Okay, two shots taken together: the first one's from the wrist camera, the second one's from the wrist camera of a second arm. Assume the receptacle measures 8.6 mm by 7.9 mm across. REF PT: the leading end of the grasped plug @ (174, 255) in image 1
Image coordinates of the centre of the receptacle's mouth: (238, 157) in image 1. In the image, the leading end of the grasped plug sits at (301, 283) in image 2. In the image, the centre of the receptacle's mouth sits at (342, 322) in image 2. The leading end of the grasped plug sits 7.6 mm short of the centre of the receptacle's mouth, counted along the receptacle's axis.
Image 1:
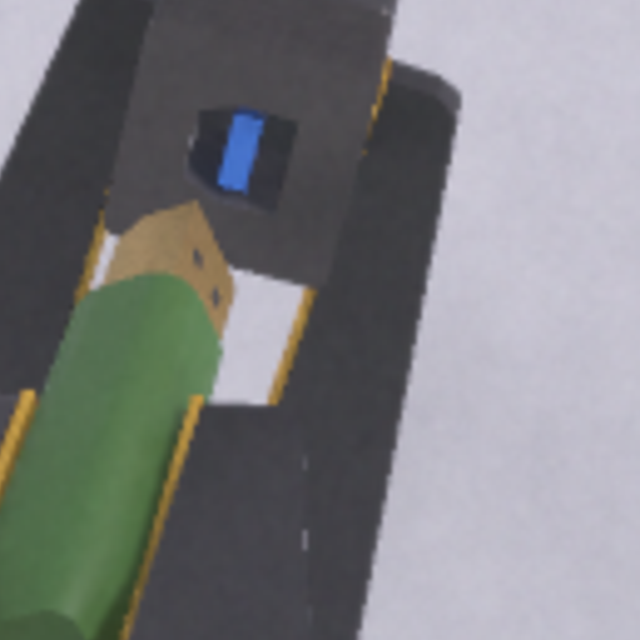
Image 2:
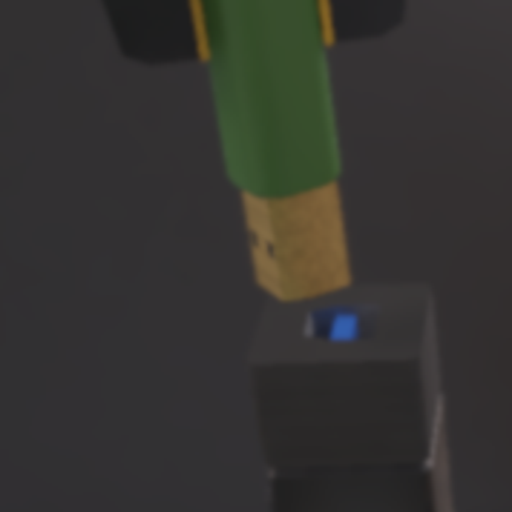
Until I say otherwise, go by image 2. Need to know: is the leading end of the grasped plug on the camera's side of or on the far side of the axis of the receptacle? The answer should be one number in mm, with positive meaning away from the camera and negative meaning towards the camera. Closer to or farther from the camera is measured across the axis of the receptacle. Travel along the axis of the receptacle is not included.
-5

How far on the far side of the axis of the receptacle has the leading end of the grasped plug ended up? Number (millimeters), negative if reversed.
-5

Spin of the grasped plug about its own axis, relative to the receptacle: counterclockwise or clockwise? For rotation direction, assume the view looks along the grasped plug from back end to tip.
Counterclockwise

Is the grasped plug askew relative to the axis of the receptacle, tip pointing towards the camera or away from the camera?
Away
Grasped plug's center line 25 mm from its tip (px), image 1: (118, 424)
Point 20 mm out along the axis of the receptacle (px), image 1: (204, 271)
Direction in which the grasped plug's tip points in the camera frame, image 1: [0.06, -0.51, 0.86]
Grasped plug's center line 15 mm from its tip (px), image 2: (281, 150)
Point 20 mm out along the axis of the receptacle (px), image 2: (320, 150)
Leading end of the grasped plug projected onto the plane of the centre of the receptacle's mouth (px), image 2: (310, 347)
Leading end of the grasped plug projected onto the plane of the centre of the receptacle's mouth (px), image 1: (188, 213)
